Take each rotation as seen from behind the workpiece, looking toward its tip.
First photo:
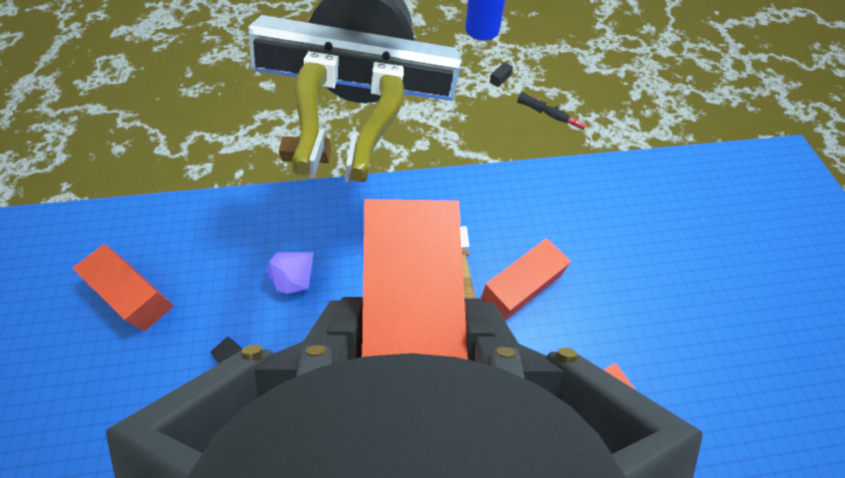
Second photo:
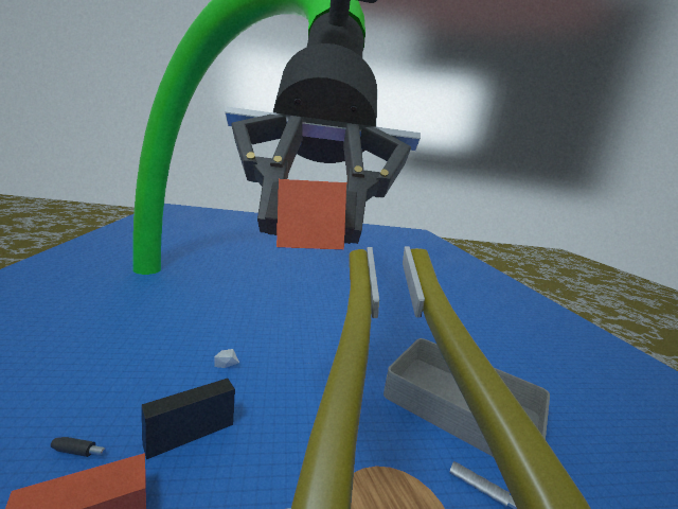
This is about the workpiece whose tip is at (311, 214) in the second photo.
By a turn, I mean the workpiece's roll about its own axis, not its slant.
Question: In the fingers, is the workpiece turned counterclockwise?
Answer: No
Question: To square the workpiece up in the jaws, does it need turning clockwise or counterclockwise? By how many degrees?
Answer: Counterclockwise, 4.3°
